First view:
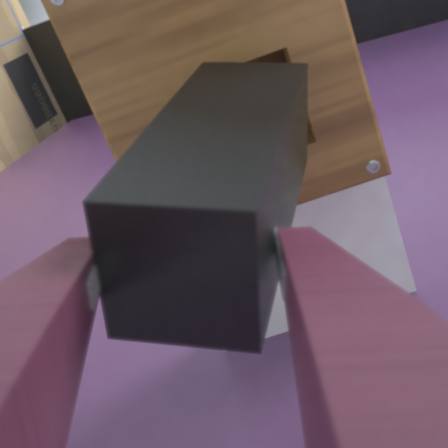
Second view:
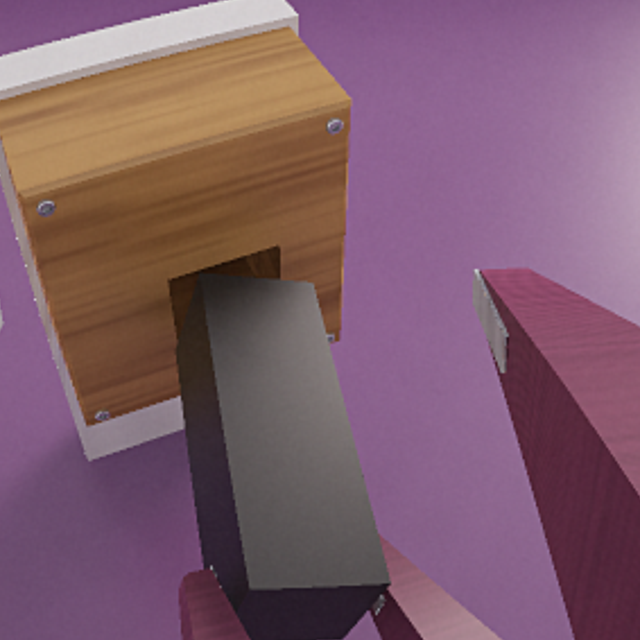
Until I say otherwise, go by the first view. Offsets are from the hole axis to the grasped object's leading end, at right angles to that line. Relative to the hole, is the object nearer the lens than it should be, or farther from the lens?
Nearer
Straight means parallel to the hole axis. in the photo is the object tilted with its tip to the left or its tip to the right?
right
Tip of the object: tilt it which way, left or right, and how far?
14° to the left
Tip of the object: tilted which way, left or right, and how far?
14° to the right
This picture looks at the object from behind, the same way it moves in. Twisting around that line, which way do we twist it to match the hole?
Counterclockwise.
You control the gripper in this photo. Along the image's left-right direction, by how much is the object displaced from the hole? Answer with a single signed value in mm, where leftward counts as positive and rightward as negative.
-1 mm
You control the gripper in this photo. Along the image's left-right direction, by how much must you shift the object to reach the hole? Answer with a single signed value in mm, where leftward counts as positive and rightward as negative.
+1 mm
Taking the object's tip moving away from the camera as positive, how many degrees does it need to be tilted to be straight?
2°
